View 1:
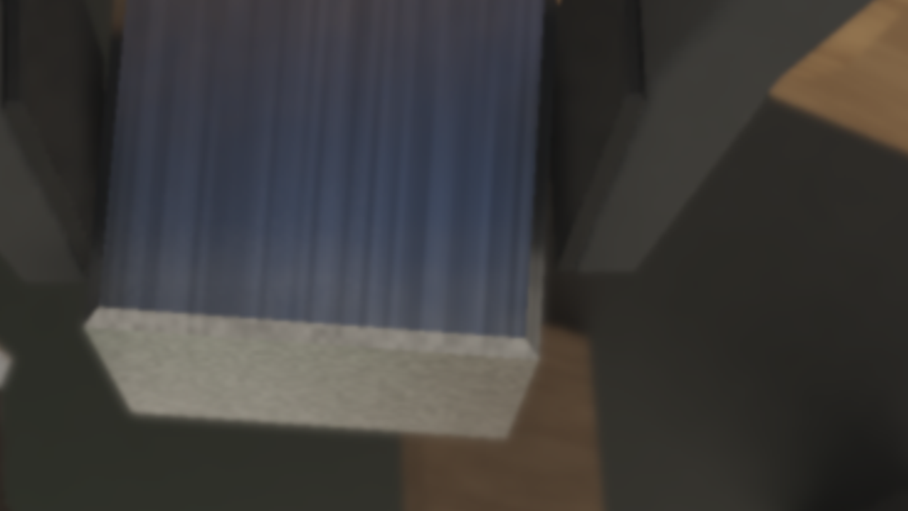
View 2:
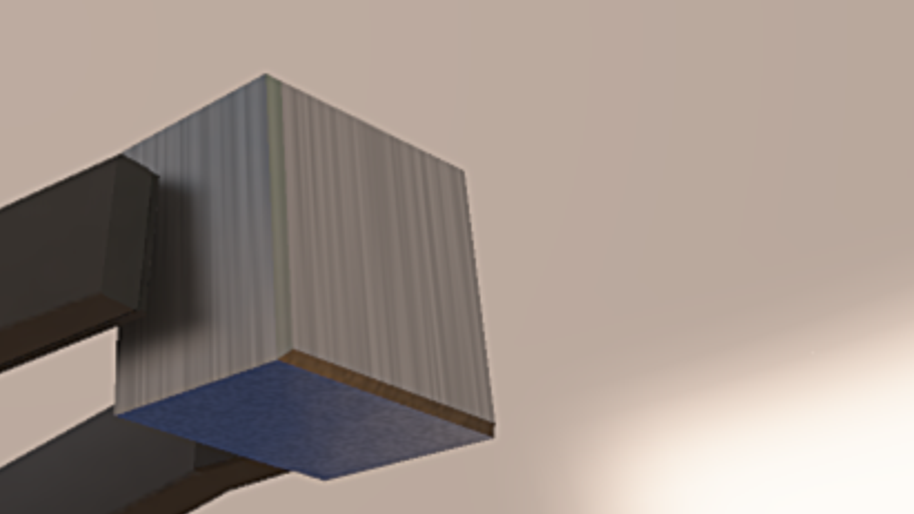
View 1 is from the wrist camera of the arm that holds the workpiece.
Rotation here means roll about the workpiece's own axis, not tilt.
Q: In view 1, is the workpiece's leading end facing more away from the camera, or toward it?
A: Away
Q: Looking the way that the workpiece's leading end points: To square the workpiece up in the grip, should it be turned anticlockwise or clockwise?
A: Anticlockwise
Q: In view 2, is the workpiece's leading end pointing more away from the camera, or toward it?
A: Toward
